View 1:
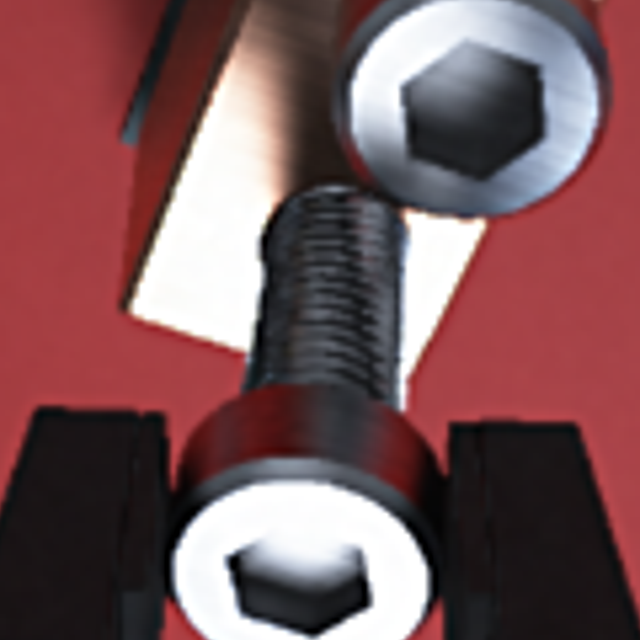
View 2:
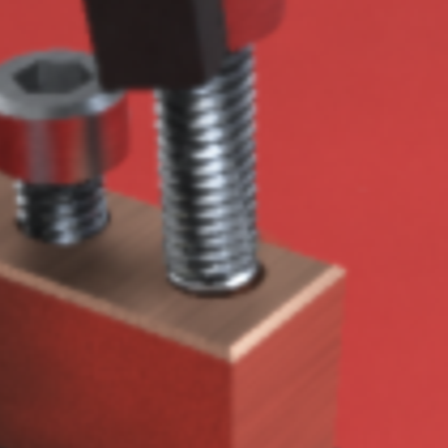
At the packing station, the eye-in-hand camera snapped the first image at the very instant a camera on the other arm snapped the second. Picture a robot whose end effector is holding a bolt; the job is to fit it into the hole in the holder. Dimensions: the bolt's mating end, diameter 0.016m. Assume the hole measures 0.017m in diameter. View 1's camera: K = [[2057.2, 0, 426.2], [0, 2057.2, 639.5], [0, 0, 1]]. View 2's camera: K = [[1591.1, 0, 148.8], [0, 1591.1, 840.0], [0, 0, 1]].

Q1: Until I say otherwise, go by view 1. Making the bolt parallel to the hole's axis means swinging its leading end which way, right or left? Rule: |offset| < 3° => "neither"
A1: left
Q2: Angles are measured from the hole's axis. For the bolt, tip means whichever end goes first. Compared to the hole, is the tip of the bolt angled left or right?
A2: Right.
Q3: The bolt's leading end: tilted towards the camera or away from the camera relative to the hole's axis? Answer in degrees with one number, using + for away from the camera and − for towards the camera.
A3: 1
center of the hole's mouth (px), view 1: (335, 251)
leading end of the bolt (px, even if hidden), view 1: (340, 247)
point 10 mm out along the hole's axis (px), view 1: (336, 305)
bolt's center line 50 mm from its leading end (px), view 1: (303, 553)
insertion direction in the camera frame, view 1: [-0.04, -0.70, 0.72]
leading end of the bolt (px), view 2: (211, 266)
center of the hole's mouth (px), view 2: (215, 272)
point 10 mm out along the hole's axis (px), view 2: (216, 216)
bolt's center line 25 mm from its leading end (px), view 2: (205, 123)
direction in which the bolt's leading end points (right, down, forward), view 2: [0.07, 0.61, 0.79]
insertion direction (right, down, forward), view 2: [0.03, 0.66, 0.75]
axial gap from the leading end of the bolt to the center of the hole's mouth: 0.7 mm
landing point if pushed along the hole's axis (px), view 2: (211, 270)
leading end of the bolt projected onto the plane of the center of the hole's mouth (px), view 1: (340, 243)
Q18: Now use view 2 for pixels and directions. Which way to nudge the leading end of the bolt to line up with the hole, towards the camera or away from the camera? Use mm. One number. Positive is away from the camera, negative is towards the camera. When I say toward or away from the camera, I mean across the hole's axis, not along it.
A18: -0.7
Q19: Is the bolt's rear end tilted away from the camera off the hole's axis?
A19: no
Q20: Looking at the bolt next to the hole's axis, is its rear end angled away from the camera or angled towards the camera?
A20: towards
